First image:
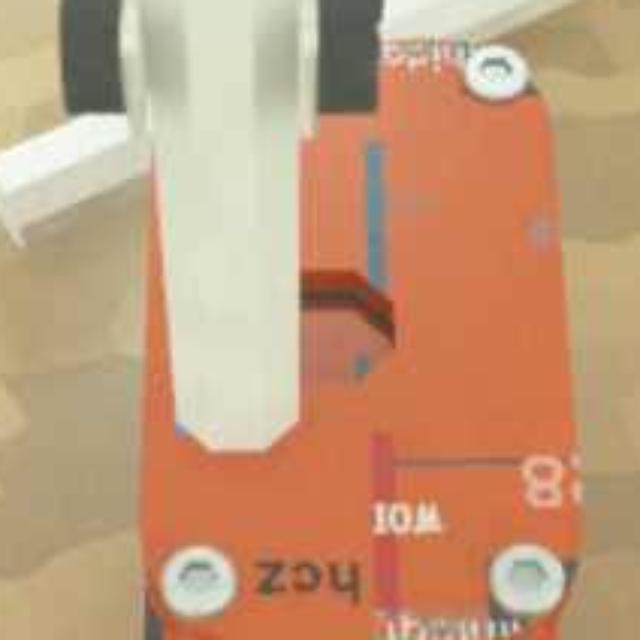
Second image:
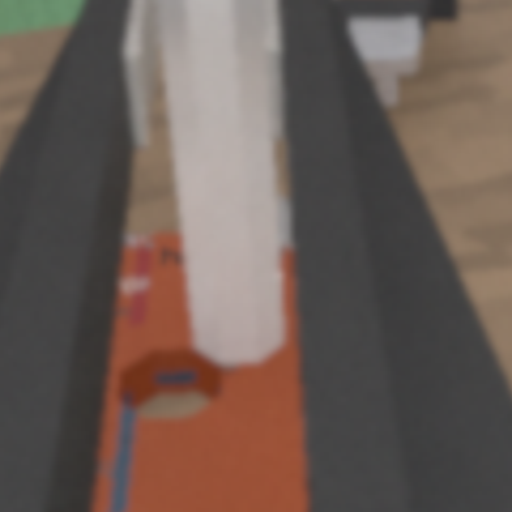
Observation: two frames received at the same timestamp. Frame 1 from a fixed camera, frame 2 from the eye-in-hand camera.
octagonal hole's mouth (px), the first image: (328, 326)
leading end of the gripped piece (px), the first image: (238, 399)
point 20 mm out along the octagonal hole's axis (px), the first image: (330, 203)
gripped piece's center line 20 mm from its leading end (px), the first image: (232, 265)
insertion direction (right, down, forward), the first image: [-0.01, 0.49, 0.87]
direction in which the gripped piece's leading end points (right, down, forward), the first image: [-0.01, 0.56, 0.83]
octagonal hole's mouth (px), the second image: (170, 382)
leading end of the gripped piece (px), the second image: (239, 332)
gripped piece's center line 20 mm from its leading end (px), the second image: (229, 207)
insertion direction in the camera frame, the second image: [0.03, 0.86, 0.51]
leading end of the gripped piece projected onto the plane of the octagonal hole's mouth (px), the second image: (239, 335)
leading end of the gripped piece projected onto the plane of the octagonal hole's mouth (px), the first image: (238, 402)
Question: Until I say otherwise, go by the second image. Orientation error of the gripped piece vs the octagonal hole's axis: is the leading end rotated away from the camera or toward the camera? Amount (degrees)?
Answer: 5 deg away
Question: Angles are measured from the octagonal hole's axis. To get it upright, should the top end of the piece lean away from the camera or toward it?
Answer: away
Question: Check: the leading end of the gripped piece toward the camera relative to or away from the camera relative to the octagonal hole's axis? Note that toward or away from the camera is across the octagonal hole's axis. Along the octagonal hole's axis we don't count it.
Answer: away
